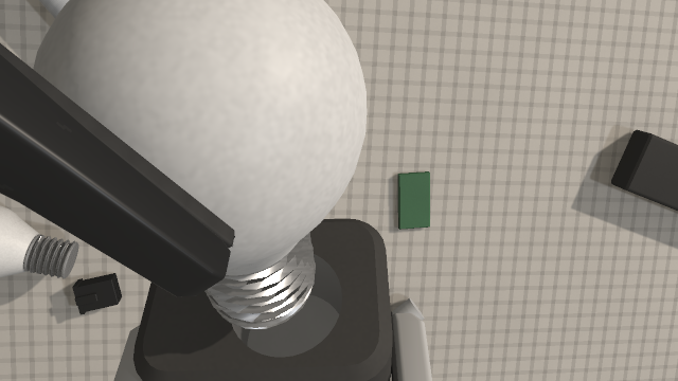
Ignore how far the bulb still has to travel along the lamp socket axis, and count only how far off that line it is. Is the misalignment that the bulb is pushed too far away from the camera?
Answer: Yes
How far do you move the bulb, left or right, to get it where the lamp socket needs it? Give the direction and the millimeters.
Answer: 2.6 mm right
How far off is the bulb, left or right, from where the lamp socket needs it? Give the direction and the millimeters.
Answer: 2.6 mm left
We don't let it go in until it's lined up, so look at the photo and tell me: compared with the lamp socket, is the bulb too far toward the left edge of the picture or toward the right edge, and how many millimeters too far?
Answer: Toward the left edge, 2.6 mm
